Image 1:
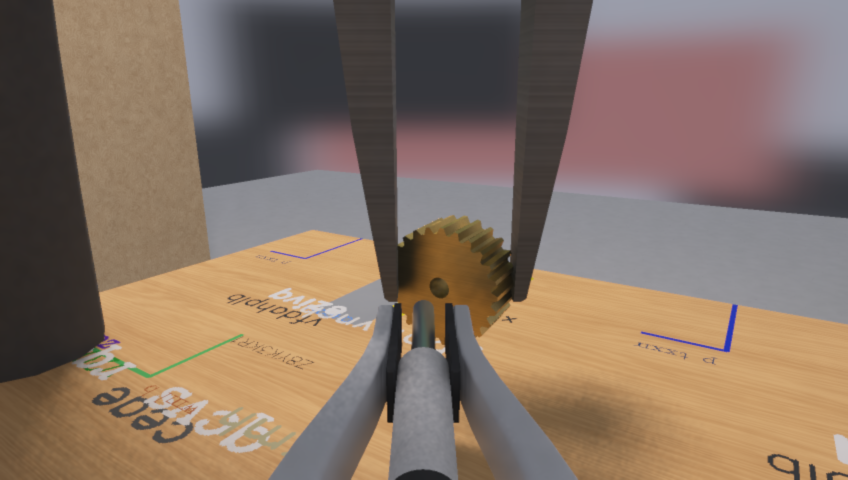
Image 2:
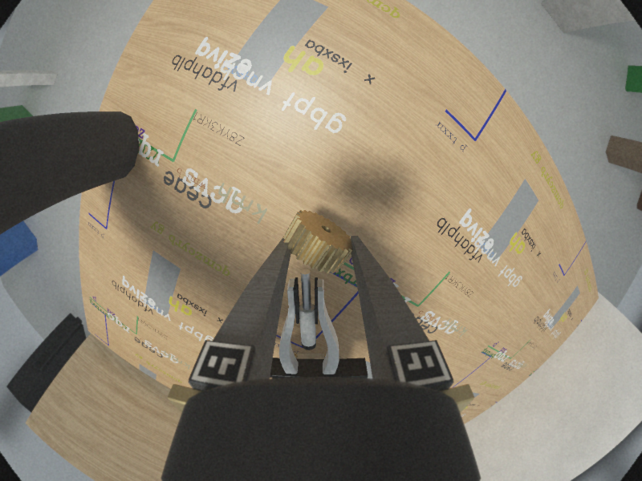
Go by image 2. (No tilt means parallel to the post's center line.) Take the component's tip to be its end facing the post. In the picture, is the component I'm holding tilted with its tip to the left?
Yes
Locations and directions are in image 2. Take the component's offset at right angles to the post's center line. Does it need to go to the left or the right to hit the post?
left
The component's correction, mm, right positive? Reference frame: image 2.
-5.3 mm
